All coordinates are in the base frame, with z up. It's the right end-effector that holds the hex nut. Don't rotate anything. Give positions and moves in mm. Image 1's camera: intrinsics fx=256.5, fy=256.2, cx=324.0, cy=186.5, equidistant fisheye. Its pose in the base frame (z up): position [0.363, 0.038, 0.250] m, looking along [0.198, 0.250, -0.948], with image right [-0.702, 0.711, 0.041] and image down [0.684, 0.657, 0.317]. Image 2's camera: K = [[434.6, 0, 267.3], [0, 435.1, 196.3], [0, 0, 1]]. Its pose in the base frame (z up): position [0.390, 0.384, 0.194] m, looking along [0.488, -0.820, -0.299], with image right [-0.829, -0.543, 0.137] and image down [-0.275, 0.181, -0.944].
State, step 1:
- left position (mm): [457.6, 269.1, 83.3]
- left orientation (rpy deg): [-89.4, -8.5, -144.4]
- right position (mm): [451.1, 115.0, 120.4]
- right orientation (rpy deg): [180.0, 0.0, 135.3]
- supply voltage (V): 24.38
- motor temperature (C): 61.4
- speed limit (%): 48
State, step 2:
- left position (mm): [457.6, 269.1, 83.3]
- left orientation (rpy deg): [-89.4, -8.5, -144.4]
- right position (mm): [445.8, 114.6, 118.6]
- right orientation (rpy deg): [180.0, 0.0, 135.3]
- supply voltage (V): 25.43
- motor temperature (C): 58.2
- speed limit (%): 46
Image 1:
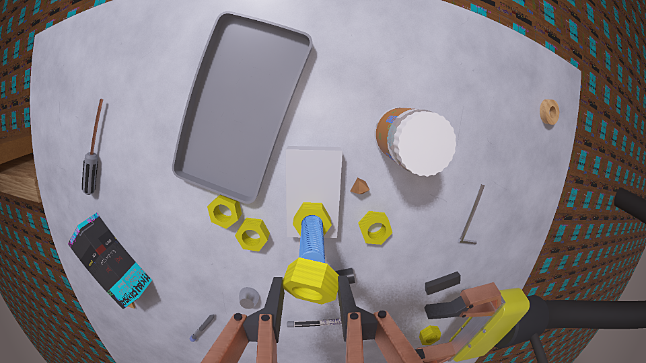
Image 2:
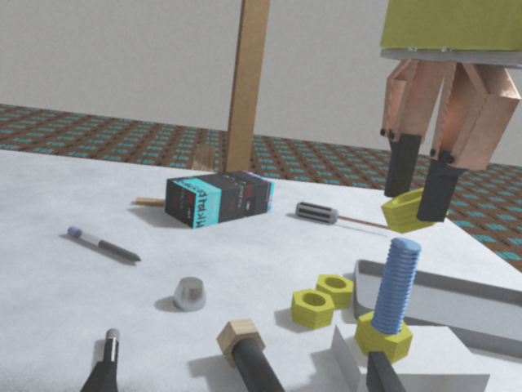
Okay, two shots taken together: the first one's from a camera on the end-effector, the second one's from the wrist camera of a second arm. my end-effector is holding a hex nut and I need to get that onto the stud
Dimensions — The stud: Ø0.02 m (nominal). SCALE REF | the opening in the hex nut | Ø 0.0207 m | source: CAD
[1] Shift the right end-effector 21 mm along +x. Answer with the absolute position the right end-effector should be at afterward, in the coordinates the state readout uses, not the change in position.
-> [466.8, 114.6, 118.6]
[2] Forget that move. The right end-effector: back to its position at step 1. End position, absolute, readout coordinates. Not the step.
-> [451.1, 115.0, 120.4]
